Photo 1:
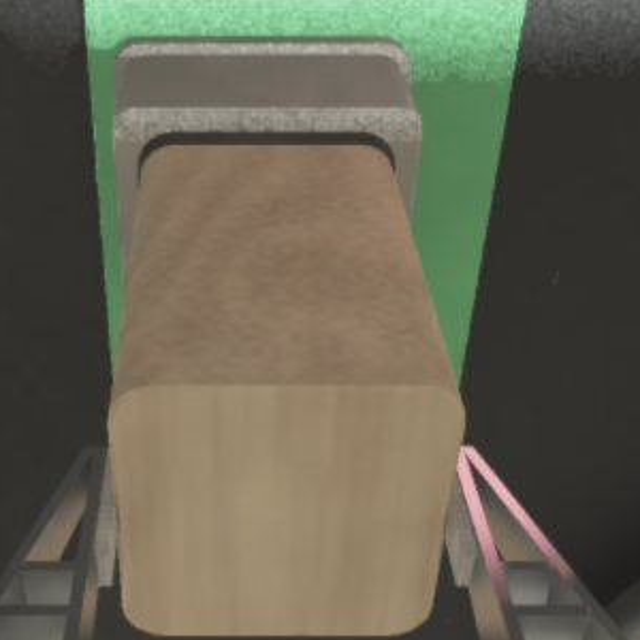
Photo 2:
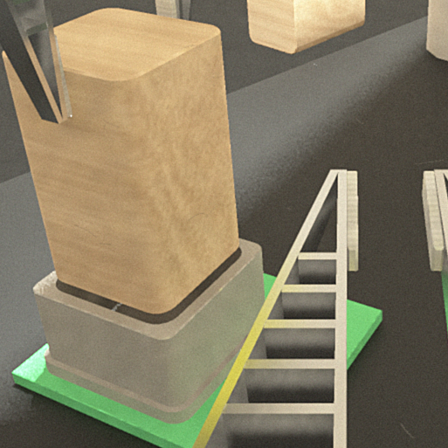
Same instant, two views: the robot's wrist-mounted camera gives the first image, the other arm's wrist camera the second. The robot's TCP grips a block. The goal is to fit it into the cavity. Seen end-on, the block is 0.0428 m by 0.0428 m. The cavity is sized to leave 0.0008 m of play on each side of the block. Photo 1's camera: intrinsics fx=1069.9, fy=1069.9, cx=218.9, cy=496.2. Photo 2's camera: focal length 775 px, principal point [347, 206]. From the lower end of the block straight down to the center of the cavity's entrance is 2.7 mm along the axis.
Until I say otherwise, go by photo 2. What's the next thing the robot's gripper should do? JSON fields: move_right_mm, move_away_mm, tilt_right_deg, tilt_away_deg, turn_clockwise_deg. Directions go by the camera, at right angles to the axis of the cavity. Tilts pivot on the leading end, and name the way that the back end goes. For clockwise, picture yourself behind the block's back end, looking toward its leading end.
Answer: {"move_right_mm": -0.2, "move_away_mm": 0.2, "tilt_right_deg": 0, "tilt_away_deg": 0, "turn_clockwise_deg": 0}
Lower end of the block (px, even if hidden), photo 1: [264, 259]
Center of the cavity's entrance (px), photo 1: [263, 251]
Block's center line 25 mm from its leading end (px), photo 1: [268, 333]
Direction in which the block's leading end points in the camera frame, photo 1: [0.00, -0.65, 0.76]
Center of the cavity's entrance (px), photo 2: [151, 266]
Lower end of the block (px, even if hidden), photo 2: [150, 259]
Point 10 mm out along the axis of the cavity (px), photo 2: [147, 240]
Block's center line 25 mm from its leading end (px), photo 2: [139, 191]
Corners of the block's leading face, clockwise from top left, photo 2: [52, 277], [141, 212], [243, 242], [162, 317]
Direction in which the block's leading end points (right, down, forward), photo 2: [0.00, 0.85, 0.53]
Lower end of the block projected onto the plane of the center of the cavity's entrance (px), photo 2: [152, 266]
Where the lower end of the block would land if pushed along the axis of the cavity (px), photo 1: [263, 252]

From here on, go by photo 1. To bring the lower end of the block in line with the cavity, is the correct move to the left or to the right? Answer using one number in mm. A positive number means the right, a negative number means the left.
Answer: 0.0

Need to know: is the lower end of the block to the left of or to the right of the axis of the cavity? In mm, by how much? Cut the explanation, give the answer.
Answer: 0.0 mm
